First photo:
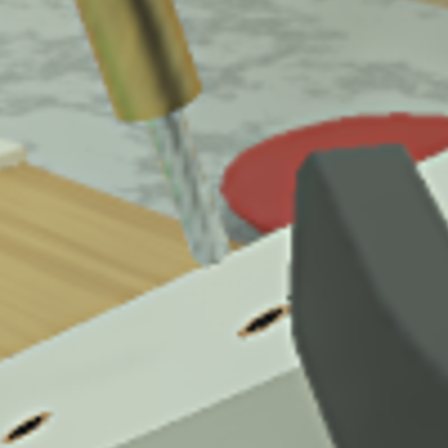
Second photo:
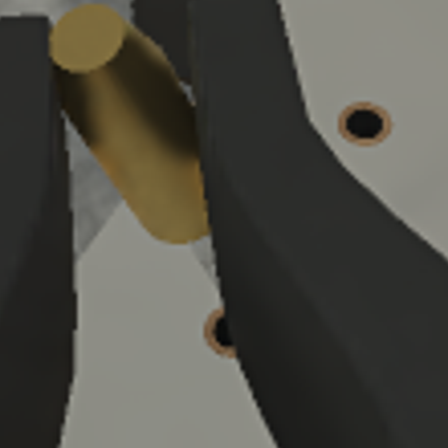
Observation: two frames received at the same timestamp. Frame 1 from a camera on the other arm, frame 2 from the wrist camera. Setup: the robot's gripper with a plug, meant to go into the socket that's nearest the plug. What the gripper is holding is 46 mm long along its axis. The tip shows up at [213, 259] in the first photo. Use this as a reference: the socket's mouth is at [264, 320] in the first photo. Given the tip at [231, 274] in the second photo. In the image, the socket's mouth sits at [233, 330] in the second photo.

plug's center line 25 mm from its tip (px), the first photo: [136, 37]
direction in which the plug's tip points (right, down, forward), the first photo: [0.34, 0.87, 0.35]
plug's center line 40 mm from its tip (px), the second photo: [110, 76]
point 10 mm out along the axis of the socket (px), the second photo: [231, 279]
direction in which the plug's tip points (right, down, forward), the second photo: [0.23, 0.51, 0.83]
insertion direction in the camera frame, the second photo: [0.02, 0.65, 0.76]
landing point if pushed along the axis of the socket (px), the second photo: [233, 318]
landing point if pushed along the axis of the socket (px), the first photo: [252, 328]
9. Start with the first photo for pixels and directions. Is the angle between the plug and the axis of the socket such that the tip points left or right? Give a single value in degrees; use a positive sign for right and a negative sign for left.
-10.2
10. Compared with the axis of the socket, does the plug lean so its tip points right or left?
left
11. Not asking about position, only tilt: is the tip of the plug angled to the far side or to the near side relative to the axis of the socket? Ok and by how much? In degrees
far side, 10.9 degrees
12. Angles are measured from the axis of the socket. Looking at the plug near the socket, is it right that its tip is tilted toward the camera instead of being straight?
No
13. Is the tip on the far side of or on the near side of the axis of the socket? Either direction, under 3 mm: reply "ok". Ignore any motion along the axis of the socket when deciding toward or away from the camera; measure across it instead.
ok
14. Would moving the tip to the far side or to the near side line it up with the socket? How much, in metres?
far side, 0.0003 m
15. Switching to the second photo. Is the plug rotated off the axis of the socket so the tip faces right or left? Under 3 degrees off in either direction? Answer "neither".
right
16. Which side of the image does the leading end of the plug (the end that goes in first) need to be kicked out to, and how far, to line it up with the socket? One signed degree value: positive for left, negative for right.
12.6°
